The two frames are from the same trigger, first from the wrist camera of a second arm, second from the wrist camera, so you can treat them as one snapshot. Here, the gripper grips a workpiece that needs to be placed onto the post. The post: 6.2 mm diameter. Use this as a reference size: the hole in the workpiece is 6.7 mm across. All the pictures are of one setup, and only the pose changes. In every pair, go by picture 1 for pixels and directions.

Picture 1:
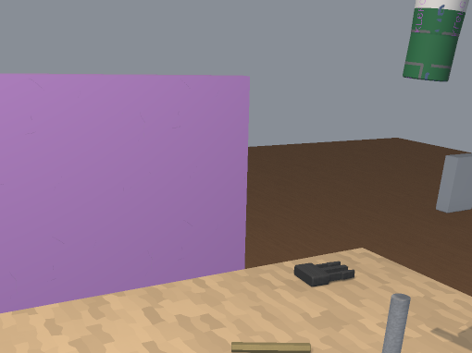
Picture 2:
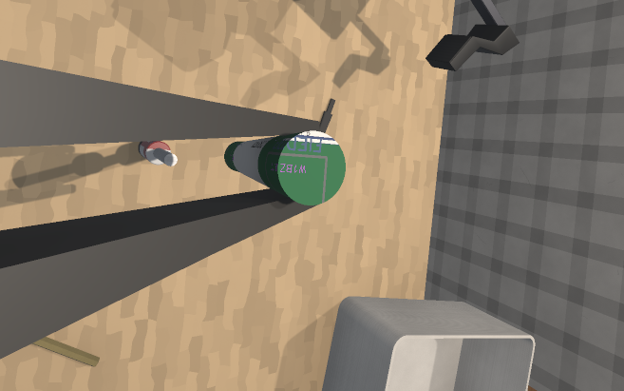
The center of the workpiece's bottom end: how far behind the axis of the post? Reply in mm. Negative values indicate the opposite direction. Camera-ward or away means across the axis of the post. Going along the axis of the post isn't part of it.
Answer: -16
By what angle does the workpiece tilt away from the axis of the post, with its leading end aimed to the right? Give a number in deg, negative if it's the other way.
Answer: -3
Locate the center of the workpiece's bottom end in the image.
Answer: (424,79)
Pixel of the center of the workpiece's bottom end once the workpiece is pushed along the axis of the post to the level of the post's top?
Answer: (386,315)

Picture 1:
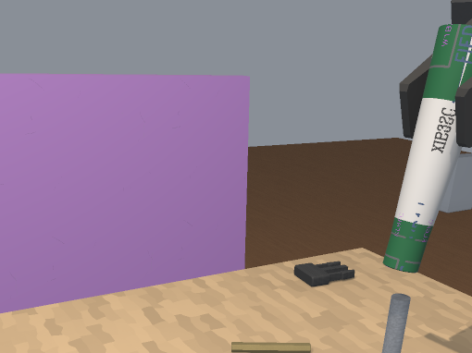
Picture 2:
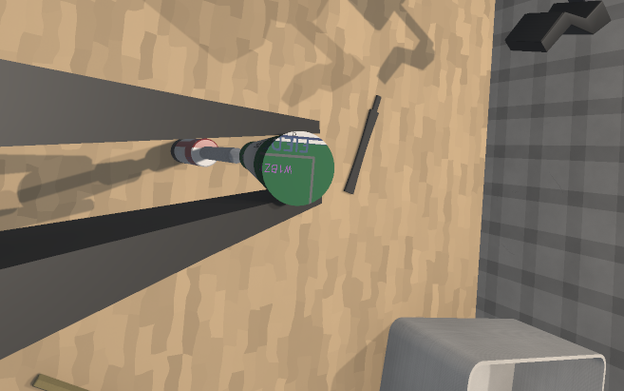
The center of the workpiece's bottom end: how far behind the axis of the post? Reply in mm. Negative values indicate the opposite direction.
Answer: -3
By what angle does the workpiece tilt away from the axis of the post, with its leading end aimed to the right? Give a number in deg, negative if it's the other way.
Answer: -7
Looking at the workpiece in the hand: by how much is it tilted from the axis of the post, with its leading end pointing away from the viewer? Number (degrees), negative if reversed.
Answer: -10
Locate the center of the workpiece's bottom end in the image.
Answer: (400,267)
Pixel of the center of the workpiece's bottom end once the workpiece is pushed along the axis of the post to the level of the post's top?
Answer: (394,299)

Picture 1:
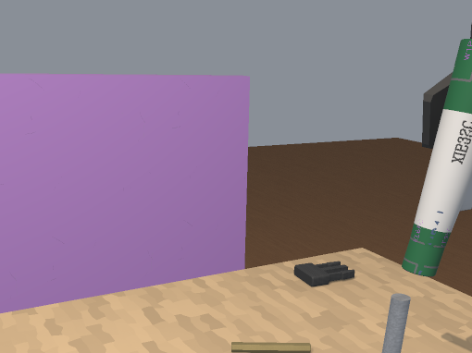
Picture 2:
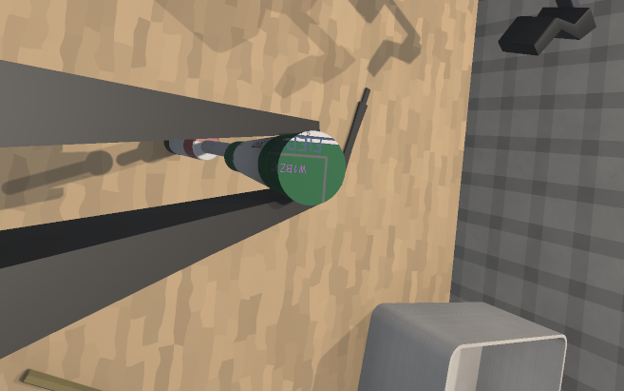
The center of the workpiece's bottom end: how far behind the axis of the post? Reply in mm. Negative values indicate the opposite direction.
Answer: +6
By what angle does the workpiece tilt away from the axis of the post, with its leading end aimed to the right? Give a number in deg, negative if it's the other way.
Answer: -7
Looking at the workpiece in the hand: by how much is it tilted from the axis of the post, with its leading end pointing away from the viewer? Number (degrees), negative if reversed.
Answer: -6
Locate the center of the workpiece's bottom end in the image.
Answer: (418,271)
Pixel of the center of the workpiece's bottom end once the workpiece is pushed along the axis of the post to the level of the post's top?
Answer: (414,292)

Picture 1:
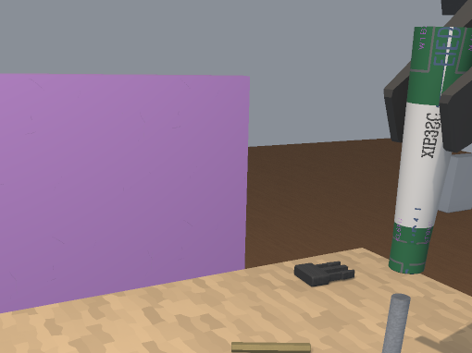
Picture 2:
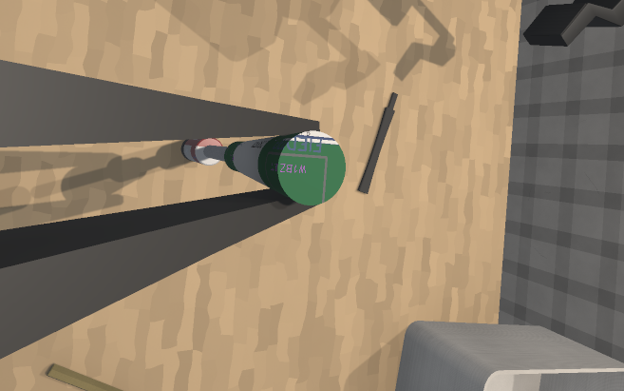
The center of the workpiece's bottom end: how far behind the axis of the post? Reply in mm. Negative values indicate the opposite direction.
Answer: 0
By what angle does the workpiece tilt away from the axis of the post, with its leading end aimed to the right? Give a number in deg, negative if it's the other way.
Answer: 0
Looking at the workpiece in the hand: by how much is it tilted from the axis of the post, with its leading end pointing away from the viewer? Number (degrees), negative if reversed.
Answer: 0
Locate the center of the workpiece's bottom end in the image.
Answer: (406,268)
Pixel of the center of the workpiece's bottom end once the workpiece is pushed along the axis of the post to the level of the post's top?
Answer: (400,297)

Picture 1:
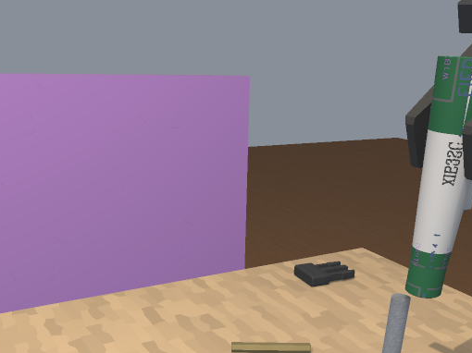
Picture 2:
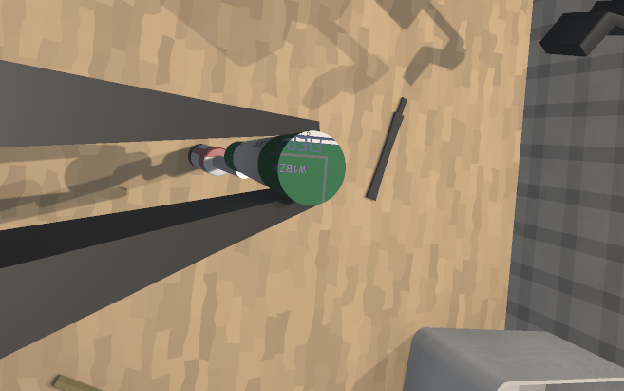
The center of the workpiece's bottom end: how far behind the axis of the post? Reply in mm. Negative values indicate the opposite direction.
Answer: -1
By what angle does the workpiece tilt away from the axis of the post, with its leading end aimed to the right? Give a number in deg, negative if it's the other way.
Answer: -1
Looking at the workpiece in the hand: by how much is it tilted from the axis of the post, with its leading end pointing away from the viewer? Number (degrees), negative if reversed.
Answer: +1
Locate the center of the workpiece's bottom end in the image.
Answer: (422,291)
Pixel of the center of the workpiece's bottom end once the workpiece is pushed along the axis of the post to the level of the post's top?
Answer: (420,301)

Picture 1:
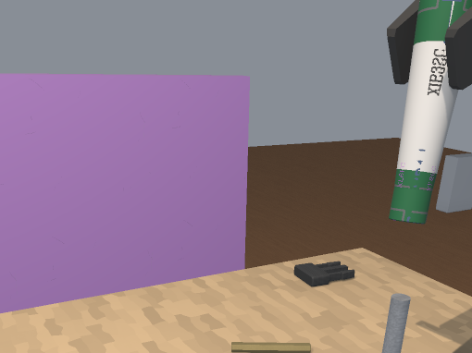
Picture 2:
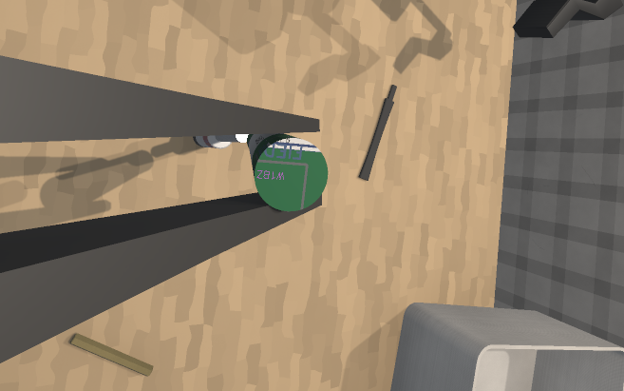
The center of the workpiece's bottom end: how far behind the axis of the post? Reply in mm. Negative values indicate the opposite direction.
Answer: +1
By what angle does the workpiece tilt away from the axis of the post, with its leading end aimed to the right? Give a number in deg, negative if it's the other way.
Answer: -1
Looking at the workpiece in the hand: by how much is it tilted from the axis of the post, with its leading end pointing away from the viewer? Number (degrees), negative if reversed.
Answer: -12
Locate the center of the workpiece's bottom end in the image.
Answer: (406,221)
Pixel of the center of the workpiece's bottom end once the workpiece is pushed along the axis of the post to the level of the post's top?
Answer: (394,295)
